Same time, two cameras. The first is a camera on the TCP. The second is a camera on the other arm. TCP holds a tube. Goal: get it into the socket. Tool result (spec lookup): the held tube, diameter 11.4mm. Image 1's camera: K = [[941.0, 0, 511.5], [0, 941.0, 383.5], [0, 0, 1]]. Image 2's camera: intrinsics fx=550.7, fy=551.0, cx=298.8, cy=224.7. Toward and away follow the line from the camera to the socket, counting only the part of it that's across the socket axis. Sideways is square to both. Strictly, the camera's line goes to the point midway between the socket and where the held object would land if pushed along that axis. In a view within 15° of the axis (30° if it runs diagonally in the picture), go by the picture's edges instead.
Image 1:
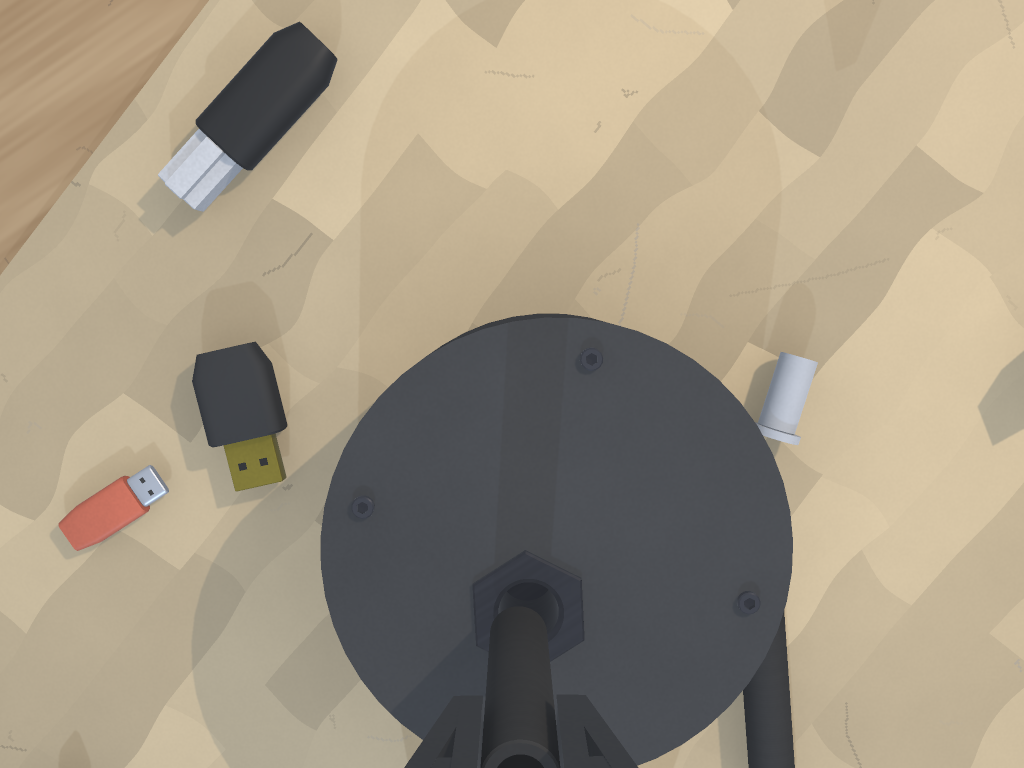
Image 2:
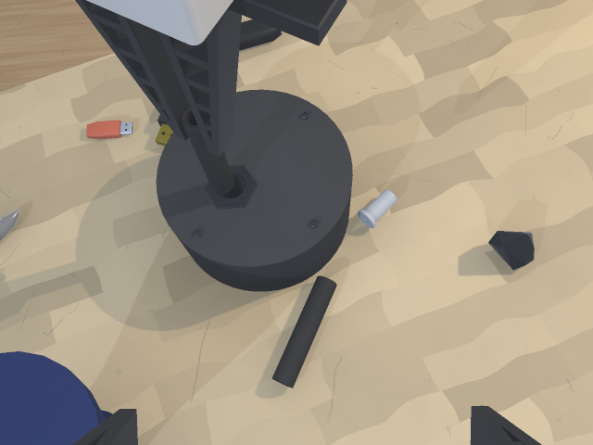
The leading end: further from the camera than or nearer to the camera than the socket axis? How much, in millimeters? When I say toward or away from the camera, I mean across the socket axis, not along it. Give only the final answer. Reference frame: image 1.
2.3 mm further

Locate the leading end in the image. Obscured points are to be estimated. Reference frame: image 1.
(518, 634)

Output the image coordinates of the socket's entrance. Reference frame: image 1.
(528, 613)

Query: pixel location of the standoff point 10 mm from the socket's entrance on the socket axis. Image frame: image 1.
(529, 630)

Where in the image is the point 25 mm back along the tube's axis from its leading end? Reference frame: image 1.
(519, 685)

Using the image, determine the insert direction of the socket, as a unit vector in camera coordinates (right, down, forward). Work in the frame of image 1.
[0.00, -0.09, 1.00]

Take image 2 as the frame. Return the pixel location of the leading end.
(222, 183)

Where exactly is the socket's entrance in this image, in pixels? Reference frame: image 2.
(230, 185)

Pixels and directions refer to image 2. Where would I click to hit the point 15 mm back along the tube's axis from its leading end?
(216, 168)

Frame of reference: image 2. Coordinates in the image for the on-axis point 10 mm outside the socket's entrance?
(227, 176)

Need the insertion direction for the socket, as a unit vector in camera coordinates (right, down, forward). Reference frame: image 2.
[0.05, 0.37, 0.93]

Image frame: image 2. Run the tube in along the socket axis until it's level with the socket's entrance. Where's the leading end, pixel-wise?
(224, 187)

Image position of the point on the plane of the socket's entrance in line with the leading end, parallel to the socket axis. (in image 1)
(518, 624)
